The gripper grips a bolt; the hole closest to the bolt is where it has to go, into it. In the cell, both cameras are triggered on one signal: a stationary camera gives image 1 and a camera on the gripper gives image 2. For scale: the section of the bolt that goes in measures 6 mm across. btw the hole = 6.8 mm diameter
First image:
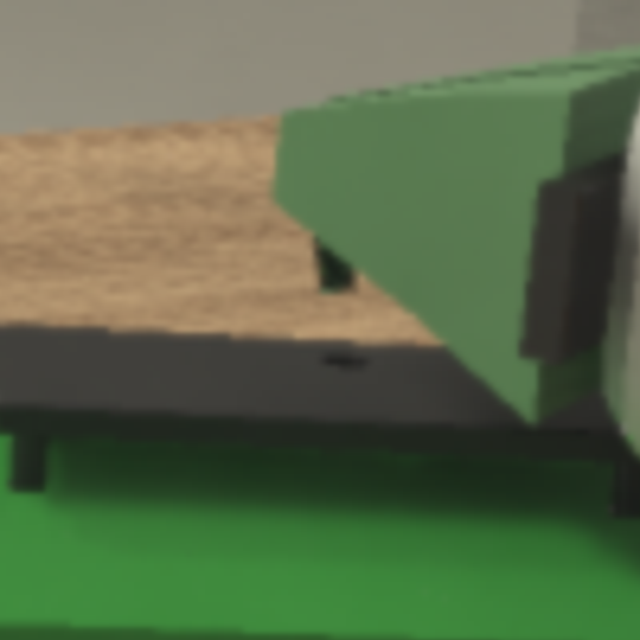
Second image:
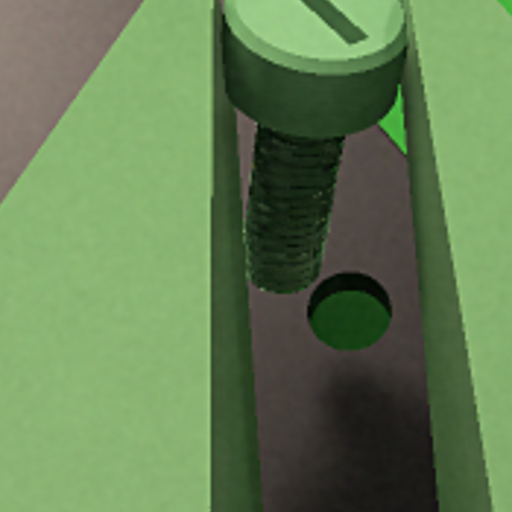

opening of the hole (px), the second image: [349, 310]
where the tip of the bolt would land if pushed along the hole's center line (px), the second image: [289, 316]
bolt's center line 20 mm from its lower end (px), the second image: [312, 52]
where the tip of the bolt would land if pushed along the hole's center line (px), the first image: [331, 367]
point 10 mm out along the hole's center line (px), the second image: [347, 262]

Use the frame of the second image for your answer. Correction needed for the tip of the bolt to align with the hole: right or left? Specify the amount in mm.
right, 4.8 mm
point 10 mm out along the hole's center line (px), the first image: [351, 290]
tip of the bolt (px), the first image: [338, 291]
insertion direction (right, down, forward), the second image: [0.00, 0.48, 0.88]
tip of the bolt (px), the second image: [280, 264]
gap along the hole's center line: 10.7 mm
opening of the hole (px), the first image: [345, 361]

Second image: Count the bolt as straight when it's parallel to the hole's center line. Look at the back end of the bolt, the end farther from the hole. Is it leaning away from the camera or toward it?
Away

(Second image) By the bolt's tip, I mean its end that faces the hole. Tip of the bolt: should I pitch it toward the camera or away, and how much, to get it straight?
Away, 18°

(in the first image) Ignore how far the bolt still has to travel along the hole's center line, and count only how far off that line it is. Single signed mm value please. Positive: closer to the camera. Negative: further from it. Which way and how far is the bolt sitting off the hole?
4.4

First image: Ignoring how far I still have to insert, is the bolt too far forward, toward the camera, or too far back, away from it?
It's too far forward.
